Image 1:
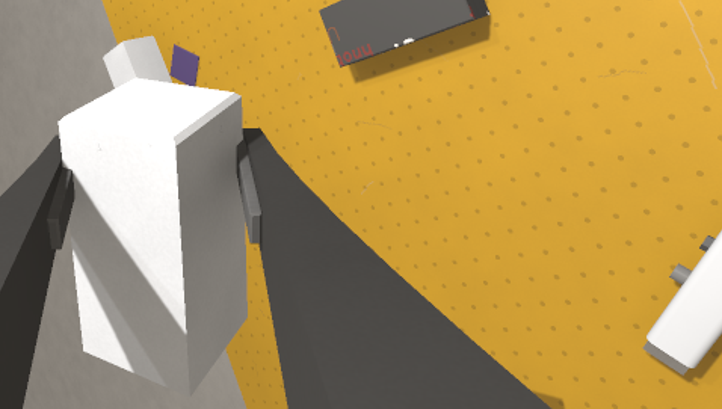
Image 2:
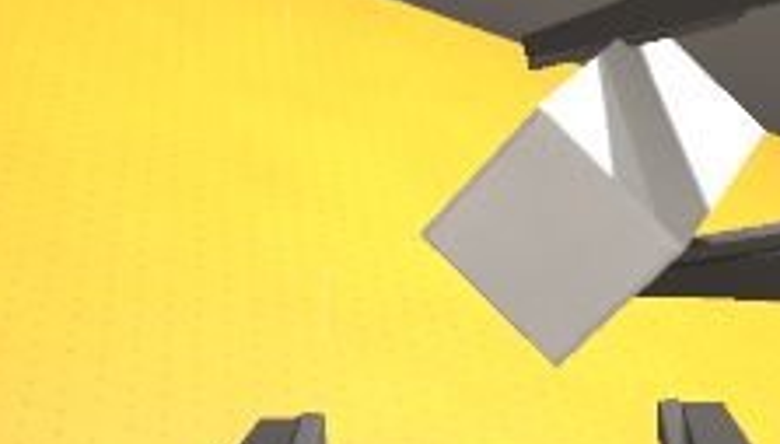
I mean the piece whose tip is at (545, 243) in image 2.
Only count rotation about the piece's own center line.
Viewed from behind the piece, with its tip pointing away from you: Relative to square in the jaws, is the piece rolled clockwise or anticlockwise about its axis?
clockwise

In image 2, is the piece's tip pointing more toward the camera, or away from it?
toward
